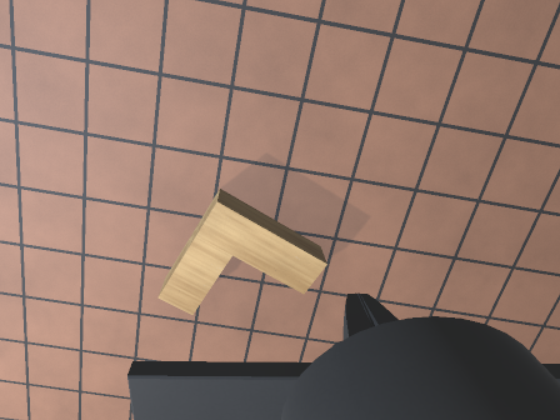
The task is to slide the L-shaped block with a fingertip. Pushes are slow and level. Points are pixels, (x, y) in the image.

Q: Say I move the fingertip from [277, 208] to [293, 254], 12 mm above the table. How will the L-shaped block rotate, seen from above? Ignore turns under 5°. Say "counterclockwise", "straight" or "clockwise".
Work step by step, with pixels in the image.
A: In the image, it goes mostly down.
The center of mass is at [235, 251].
The push's line passes right of the center of mass.
Pushing down, right of the center of mass, turns it clockwise.
Answer: clockwise
